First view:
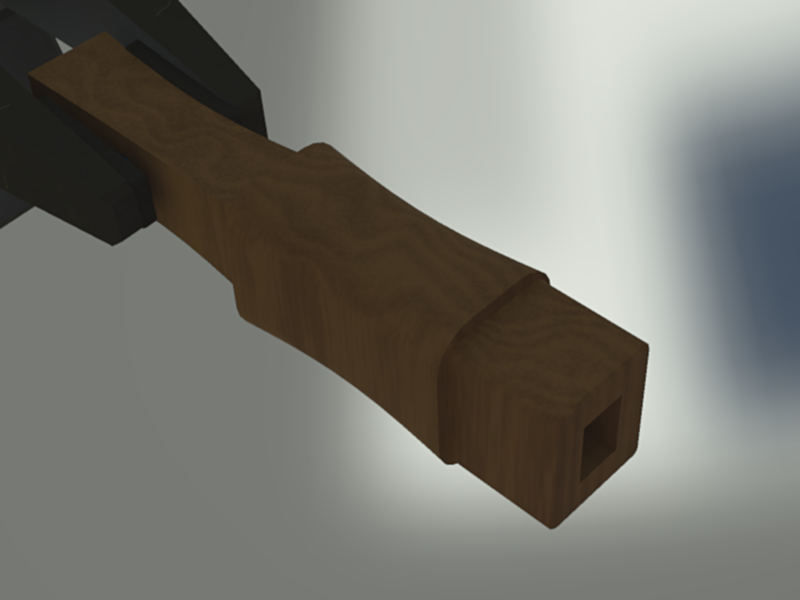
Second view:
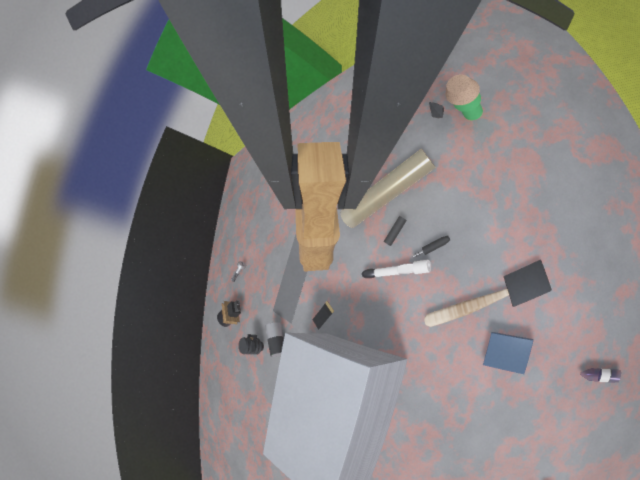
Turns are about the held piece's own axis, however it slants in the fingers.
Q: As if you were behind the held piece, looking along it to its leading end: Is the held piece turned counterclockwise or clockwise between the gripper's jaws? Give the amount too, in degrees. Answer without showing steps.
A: counterclockwise, 4°
